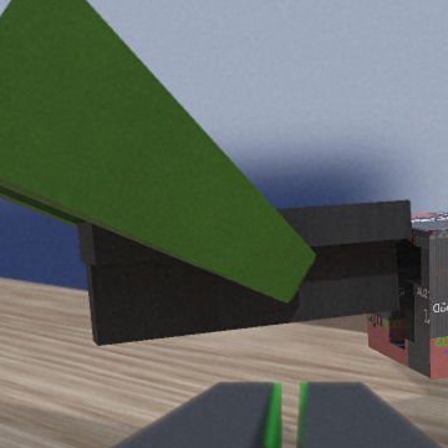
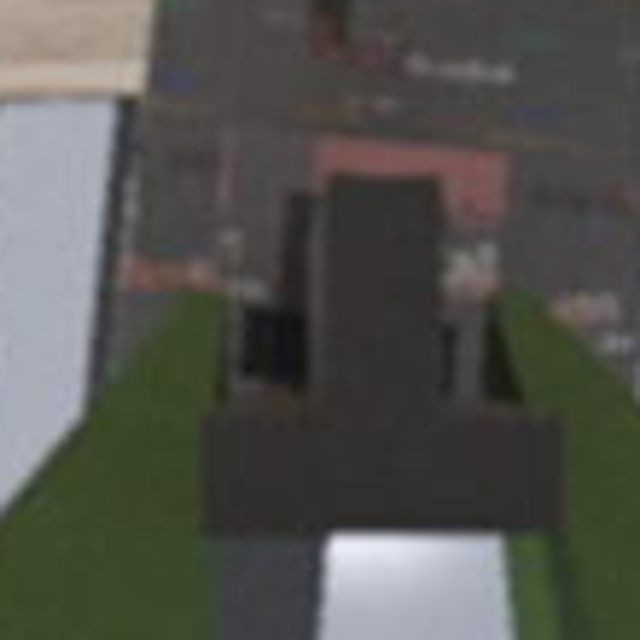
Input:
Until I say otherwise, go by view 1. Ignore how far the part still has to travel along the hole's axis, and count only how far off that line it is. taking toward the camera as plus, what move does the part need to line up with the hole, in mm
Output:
-2 mm
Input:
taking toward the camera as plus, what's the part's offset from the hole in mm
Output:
+2 mm
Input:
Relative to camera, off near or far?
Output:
Near
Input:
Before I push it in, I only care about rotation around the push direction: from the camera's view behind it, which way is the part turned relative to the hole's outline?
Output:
Counterclockwise
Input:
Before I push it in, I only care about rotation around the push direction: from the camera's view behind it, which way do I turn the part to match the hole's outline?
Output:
Clockwise
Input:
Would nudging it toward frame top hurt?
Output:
Yes
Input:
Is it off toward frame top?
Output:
Yes
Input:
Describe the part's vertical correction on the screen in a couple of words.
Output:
Move it down
